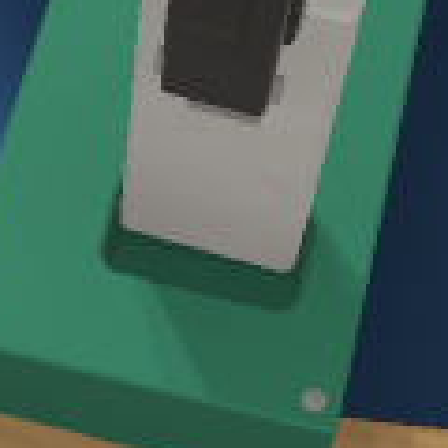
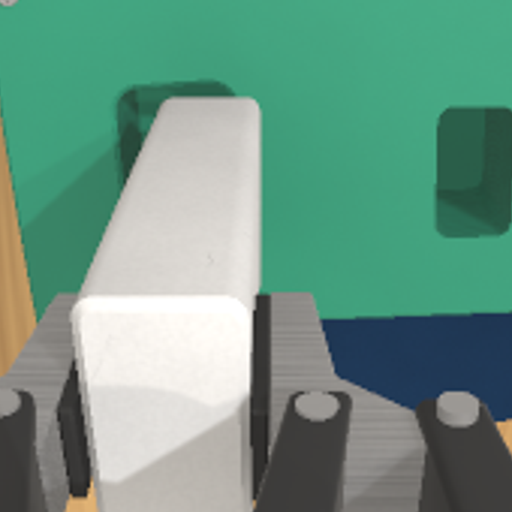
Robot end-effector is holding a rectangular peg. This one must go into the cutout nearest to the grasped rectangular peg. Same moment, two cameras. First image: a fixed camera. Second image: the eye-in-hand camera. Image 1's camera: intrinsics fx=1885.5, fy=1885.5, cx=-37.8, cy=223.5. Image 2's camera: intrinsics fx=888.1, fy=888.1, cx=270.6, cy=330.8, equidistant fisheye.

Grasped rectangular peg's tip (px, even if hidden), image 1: [215, 213]
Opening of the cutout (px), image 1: [207, 239]
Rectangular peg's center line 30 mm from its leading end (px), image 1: [229, 134]
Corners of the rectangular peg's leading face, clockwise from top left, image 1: [146, 158], [306, 201], [286, 270], [123, 225]
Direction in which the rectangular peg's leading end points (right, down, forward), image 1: [0.02, 0.51, 0.86]
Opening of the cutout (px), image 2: [180, 184]
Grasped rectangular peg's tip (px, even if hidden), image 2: [211, 183]
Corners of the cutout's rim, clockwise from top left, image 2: [112, 91], [232, 83], [244, 271], [134, 276]
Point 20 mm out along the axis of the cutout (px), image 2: [170, 221]
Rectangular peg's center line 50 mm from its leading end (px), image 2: [191, 296]
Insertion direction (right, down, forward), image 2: [0.00, -0.50, 0.87]
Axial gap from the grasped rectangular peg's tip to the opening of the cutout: 0.2 mm
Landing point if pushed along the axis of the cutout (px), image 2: [211, 183]
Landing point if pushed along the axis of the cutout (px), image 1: [215, 214]
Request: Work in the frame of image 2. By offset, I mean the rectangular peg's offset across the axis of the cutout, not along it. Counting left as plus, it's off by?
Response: -6.2 mm
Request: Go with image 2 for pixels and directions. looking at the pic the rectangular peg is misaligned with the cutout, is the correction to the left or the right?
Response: to the left
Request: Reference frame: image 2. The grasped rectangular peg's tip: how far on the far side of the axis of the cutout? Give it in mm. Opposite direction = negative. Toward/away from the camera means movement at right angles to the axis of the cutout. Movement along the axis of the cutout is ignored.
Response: -1.6
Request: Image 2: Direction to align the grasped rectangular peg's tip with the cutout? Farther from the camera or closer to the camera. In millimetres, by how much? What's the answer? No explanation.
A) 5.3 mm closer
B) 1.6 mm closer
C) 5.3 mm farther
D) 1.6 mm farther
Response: D
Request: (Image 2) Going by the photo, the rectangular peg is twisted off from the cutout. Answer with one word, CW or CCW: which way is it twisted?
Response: CW
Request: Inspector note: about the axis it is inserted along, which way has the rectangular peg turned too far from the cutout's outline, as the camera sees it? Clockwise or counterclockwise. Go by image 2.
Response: clockwise
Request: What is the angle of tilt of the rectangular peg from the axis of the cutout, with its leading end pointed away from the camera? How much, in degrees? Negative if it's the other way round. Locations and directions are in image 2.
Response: 0
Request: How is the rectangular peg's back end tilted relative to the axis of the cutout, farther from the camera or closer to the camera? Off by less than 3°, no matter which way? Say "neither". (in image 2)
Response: neither
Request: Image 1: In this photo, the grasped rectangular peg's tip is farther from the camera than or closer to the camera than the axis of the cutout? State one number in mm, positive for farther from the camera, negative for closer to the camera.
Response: 6.4
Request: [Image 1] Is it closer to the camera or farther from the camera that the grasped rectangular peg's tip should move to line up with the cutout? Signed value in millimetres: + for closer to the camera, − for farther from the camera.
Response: 6.4
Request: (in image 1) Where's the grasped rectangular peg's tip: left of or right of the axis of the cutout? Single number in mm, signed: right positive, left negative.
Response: 0.6
